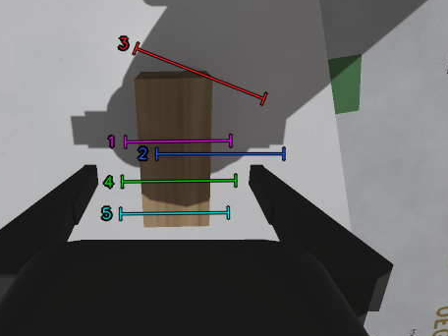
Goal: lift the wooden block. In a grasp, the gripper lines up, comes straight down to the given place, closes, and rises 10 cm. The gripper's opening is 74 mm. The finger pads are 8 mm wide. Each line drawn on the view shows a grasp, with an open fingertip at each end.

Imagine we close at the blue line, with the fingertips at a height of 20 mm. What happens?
A finger hits the wooden block on the way in.
